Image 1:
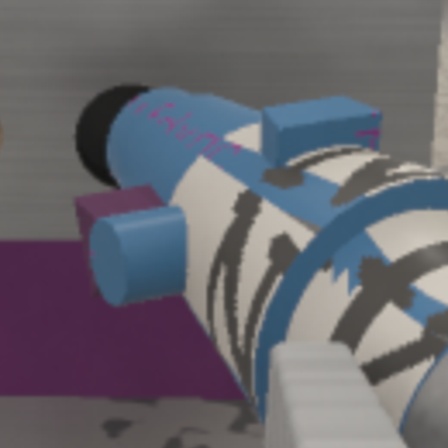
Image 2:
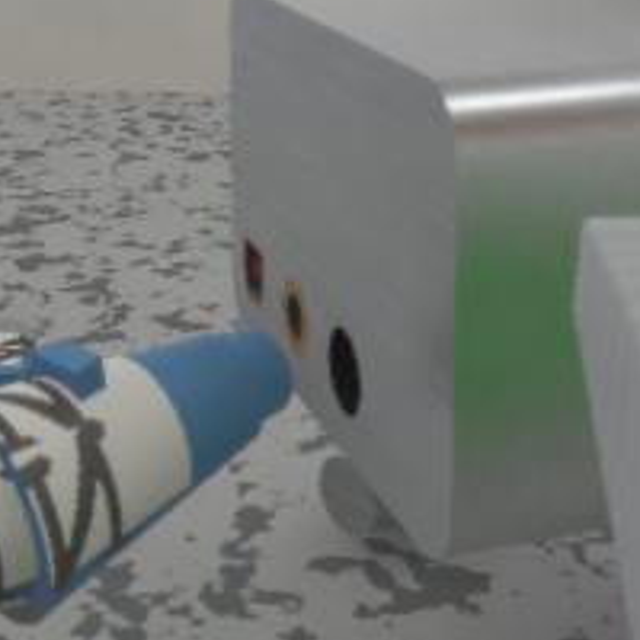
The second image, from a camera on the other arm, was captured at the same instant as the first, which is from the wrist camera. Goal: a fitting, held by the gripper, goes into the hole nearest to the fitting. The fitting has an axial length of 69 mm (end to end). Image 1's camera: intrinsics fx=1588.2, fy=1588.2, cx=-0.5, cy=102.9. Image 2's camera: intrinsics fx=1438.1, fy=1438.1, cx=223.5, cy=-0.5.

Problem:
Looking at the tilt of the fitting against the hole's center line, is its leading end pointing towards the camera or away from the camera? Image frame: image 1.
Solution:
Towards
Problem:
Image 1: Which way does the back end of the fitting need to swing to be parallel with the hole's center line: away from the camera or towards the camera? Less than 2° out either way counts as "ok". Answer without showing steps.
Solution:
Towards
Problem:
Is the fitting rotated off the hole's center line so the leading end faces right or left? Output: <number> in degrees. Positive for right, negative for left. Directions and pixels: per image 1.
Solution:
-21
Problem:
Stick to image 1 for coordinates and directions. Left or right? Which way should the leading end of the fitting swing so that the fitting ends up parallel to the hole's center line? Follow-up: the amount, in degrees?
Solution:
Right, 21°
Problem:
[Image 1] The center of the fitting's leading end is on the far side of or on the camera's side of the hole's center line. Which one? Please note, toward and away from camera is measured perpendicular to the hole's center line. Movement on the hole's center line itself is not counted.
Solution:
Camera's side
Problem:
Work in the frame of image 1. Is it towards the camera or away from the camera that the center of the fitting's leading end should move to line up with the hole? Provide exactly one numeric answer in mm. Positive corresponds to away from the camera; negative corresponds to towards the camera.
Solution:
2.4
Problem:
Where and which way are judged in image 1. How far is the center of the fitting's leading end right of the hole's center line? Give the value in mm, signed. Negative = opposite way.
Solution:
2.5
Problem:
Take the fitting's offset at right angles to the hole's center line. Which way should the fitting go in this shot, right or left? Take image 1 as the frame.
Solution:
It should go left.
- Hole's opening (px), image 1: (129, 137)
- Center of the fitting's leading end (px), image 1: (156, 140)
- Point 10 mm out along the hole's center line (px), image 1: (135, 164)
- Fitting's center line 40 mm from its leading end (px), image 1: (398, 331)
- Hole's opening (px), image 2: (344, 371)
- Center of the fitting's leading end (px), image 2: (264, 367)
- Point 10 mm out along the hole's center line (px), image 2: (269, 382)
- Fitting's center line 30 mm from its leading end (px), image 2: (63, 472)
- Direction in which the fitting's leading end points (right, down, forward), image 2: [0.76, -0.23, 0.61]
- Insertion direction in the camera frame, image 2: [0.96, -0.06, 0.28]
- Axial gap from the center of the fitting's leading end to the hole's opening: 11.4 mm
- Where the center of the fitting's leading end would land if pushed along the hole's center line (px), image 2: (350, 356)
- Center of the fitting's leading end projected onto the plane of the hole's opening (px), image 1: (149, 110)
